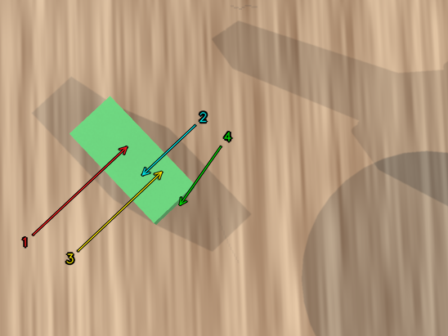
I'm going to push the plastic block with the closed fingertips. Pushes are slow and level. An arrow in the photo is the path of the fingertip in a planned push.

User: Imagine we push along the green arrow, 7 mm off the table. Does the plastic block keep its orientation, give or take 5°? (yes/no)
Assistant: no

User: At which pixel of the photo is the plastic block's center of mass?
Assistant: (133, 161)

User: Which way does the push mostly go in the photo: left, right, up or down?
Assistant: down
